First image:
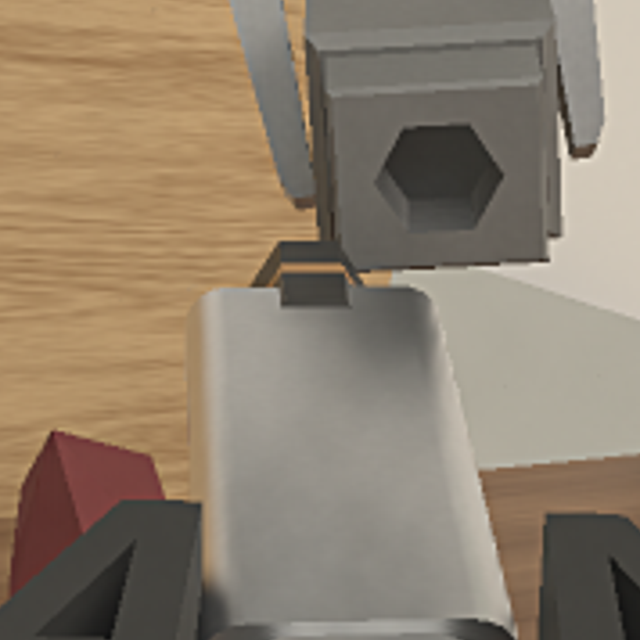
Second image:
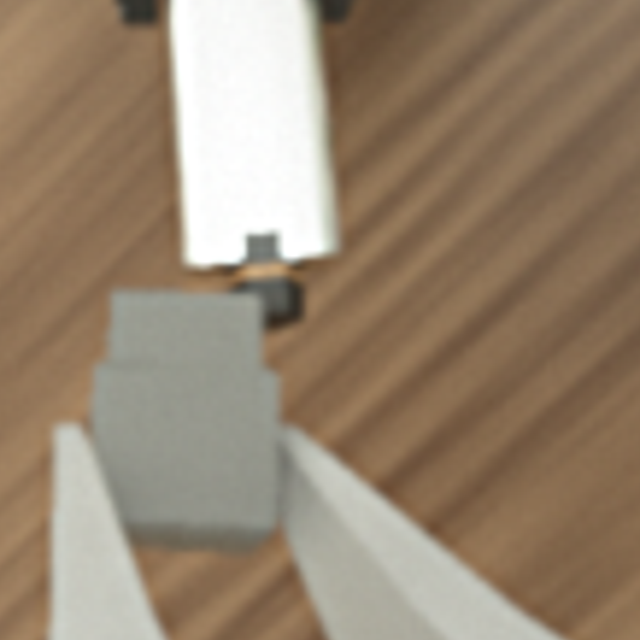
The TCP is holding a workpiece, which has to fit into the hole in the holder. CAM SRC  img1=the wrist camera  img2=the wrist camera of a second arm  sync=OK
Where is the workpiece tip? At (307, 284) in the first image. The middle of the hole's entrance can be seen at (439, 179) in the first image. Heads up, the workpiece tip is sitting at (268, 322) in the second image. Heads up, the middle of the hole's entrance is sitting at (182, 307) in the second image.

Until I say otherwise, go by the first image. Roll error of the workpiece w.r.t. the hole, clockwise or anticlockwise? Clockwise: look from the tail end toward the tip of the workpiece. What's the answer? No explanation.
Clockwise
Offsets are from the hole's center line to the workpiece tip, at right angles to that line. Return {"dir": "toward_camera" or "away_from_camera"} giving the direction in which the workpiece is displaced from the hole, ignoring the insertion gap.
{"dir": "away_from_camera"}
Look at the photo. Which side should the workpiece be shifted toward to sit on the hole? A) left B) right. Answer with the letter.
B
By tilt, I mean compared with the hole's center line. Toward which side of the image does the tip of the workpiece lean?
Left
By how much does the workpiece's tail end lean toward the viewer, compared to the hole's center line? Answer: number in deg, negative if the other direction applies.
-3.3
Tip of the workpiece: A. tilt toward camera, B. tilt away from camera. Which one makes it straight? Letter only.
B
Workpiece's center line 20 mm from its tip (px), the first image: (326, 429)
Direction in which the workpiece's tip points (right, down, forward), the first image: [-0.08, -0.42, 0.90]
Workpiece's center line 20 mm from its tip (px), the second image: (253, 149)
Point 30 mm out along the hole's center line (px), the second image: (186, 37)
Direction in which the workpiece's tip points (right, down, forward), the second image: [0.00, 0.94, -0.33]
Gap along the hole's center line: 0.5 mm
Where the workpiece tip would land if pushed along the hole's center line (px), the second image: (268, 326)
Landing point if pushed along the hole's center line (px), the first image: (307, 281)
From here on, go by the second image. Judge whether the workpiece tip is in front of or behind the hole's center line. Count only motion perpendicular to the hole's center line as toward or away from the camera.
Behind
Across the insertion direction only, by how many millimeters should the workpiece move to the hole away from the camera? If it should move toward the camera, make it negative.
-7.5 mm
